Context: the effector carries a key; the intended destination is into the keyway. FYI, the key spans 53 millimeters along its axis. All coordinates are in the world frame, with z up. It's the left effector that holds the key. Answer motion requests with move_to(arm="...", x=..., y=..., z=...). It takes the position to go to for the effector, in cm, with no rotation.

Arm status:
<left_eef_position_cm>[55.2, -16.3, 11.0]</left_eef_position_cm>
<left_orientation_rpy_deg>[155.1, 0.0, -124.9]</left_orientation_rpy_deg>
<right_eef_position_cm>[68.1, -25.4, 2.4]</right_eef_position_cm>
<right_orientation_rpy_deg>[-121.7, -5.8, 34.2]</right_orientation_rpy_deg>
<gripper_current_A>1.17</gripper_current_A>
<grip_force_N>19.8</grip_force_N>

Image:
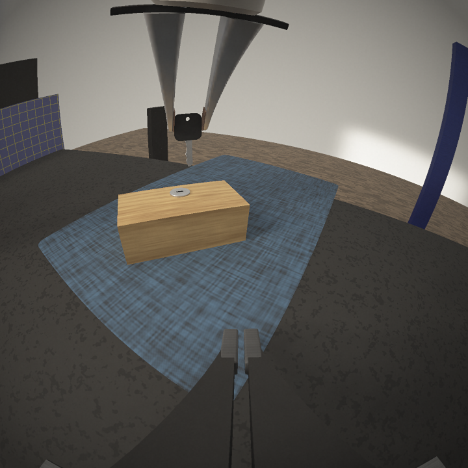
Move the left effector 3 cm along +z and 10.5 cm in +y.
move_to(arm="left", x=55.2, y=-5.8, z=14.0)
